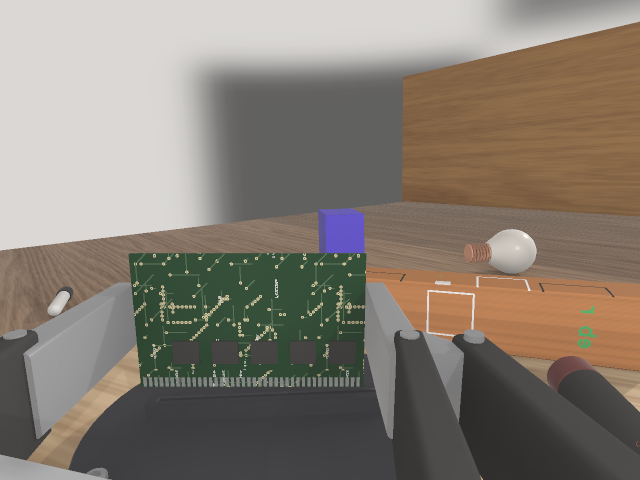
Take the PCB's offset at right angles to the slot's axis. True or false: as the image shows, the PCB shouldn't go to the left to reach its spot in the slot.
True
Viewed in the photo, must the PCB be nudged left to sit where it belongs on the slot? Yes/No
No
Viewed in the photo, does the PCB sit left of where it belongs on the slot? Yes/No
Yes
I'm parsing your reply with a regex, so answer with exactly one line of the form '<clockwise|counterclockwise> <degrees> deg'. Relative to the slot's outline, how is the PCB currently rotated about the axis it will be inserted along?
clockwise 2 deg
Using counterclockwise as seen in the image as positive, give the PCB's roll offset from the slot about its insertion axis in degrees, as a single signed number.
-2
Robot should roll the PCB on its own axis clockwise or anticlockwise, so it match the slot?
anticlockwise
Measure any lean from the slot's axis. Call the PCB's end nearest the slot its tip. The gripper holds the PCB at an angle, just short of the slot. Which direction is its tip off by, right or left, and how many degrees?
Left, 2 degrees
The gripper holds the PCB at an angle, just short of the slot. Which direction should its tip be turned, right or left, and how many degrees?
Right, 2 degrees
